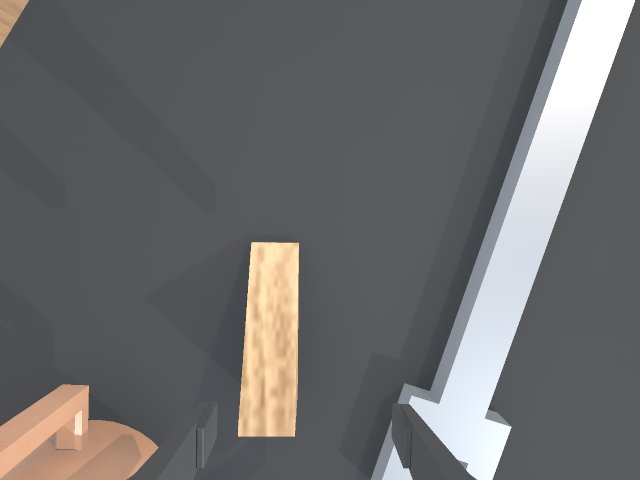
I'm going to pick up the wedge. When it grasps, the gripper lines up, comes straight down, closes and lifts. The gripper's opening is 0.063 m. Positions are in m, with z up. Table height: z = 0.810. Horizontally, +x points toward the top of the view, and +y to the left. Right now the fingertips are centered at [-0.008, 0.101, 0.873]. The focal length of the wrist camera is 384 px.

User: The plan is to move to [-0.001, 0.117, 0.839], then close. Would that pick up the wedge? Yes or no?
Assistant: Yes
